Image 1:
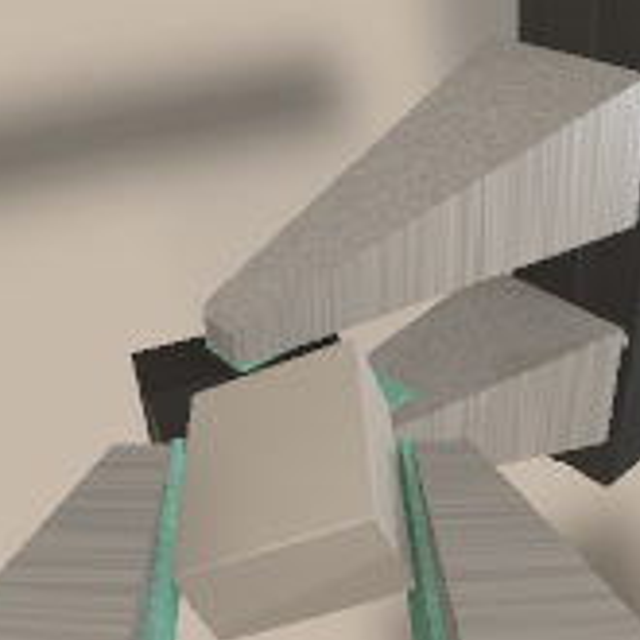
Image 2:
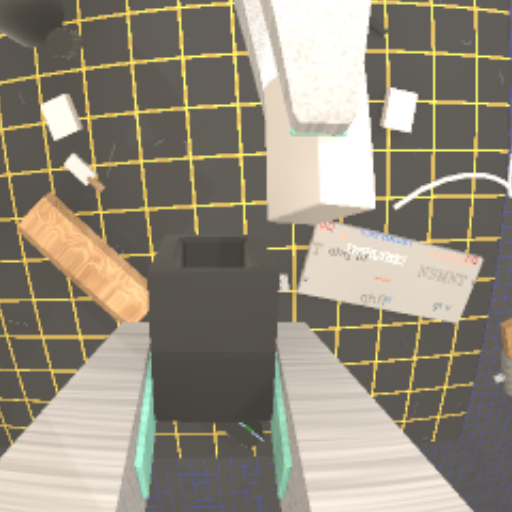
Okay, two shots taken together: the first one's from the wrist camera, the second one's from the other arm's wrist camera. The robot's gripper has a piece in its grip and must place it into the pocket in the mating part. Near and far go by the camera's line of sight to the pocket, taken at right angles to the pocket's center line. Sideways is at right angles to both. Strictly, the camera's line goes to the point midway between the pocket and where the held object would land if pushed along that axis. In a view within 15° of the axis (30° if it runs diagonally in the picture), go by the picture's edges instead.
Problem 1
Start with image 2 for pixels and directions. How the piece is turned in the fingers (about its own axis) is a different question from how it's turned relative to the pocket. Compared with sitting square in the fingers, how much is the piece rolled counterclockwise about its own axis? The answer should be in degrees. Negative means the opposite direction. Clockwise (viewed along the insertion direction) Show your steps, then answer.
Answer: Across its leading end, its midline runs from [291, 213] to [343, 217]
Square in the fingers, that would run from [287, 215] to [347, 215]
So it's rolled about 22° counterclockwise
Answer: 22

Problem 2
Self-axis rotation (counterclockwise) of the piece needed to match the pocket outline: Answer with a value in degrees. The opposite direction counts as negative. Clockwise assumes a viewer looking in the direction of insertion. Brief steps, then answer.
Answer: Across its leading end, its midline runs from [291, 213] to [343, 217]
Matched to the pocket, that would run from [287, 215] to [347, 216]
So it's rolled about 18° counterclockwise
Answer: -18

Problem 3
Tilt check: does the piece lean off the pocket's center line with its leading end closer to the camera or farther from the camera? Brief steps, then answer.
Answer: If it were straight, the piece would be seen about 81° from end-on
It's seen about 99° from end-on
Its rear end leans 99 - 81 = 18° farther from the camera, so its leading end points closer to the camera
Answer: Closer
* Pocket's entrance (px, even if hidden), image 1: [285, 485]
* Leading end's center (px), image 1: [290, 400]
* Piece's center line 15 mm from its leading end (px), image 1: [292, 496]
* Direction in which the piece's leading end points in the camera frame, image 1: [0.00, -0.53, 0.85]
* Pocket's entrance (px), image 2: [213, 250]
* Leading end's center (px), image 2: [318, 215]
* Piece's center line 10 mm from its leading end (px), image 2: [315, 157]
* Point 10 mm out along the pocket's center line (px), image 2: [213, 189]
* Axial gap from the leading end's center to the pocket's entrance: 5.9 mm
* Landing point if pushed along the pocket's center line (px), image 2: [316, 250]
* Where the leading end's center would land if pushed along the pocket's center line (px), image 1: [273, 372]
